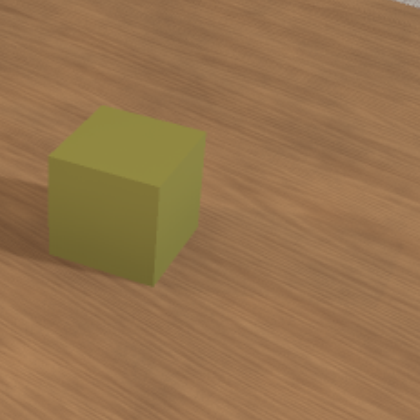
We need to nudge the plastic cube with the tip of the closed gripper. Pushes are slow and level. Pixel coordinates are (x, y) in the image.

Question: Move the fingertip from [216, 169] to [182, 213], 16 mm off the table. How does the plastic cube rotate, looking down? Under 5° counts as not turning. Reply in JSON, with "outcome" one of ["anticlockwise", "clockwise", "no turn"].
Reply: {"outcome": "clockwise"}
